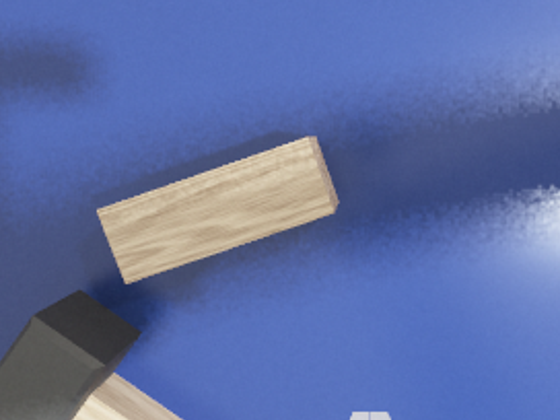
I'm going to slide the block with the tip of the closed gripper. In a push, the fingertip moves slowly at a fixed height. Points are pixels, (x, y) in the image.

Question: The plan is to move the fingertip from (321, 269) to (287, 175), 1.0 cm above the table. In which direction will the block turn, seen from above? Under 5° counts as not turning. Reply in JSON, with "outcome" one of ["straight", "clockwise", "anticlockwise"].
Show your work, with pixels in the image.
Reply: In the image, it goes mostly up.
The center of mass is at (226, 205). Projected to the push's height, it's at (231, 203).
The push's line passes right of the center of mass.
Pushing up, right of the center of mass, turns it counterclockwise.
Answer: {"outcome": "anticlockwise"}
